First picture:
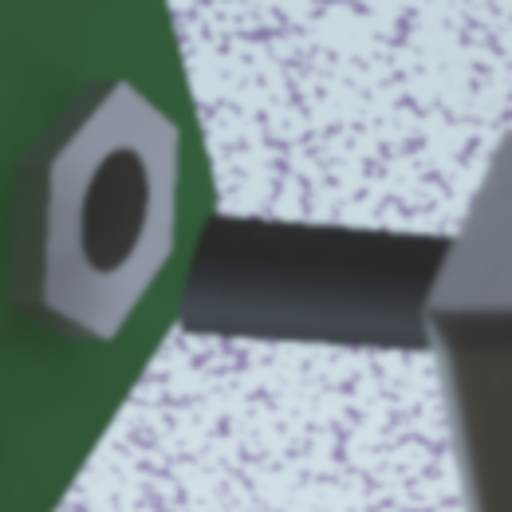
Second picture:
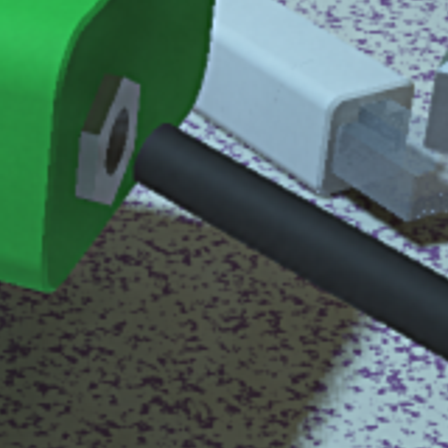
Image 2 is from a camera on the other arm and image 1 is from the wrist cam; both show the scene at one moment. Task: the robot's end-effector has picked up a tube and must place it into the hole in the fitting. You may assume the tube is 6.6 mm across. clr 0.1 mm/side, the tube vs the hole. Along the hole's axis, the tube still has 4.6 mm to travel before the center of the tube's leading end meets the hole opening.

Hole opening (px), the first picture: [115, 209]
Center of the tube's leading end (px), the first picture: [197, 273]
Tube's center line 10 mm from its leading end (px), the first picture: [382, 288]
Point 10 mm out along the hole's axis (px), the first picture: [292, 209]
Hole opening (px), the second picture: [117, 142]
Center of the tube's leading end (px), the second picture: [153, 152]
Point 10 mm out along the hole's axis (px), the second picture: [215, 164]
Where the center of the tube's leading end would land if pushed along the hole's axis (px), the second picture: [107, 142]
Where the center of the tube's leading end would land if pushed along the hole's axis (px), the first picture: [116, 273]
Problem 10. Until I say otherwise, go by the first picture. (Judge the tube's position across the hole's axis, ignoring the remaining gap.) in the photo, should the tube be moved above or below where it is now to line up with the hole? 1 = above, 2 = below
1
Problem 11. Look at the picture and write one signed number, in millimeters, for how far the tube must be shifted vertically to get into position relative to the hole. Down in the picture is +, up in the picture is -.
-3.4 mm
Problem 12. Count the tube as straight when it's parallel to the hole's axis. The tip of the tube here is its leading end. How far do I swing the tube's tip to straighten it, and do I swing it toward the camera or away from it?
17°, away from the camera
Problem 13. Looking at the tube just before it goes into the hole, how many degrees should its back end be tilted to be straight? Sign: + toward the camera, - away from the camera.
+17°
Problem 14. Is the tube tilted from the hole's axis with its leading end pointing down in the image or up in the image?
Up
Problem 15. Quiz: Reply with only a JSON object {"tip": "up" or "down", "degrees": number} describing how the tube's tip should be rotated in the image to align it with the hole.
{"tip": "down", "degrees": 5}
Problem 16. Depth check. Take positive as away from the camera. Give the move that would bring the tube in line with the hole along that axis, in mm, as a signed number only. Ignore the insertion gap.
-1.1
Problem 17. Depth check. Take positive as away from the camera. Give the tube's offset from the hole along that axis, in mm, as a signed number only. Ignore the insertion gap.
+1.1
